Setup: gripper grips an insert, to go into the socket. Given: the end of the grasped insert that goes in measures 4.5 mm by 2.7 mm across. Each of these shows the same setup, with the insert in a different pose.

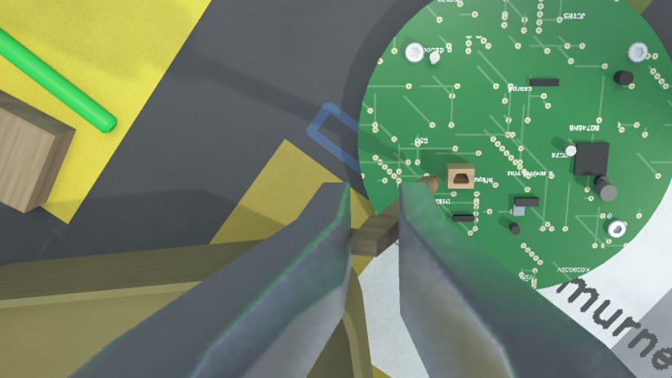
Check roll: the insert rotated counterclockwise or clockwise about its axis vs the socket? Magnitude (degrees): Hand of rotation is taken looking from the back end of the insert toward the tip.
0 degrees
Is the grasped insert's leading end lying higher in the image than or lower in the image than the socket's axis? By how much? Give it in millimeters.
0 mm
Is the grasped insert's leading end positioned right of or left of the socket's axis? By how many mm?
9 mm left

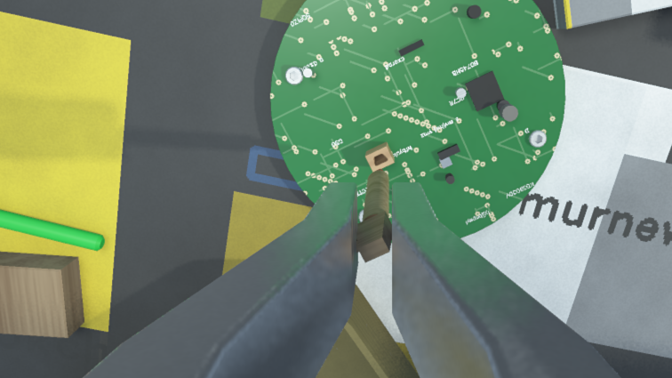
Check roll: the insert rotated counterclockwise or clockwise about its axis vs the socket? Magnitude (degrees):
0 degrees
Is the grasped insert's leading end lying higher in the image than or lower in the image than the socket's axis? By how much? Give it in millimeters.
0 mm
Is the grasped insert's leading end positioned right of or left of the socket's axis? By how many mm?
0 mm

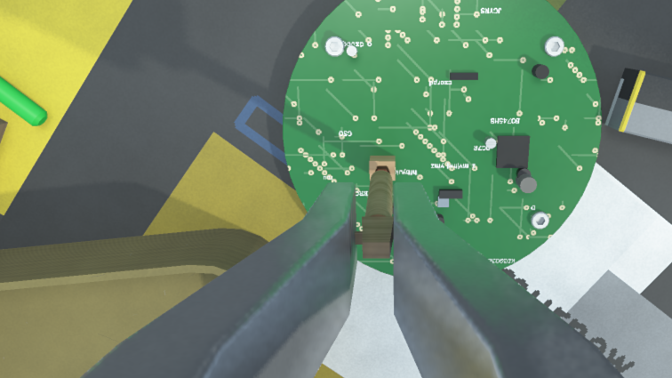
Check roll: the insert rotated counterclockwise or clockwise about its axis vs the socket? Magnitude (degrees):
0 degrees
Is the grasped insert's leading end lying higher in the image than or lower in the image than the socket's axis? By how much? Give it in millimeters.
0 mm
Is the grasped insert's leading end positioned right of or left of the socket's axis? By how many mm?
0 mm

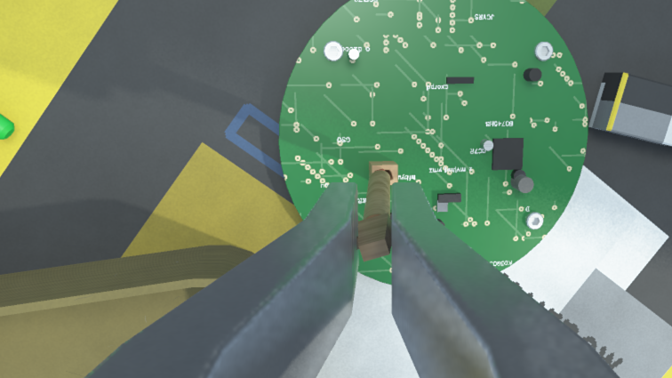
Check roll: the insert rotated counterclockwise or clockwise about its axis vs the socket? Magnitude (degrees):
17 degrees counterclockwise
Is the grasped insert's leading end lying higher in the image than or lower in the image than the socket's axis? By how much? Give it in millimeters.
1 mm higher
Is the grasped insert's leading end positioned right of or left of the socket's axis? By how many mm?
2 mm left
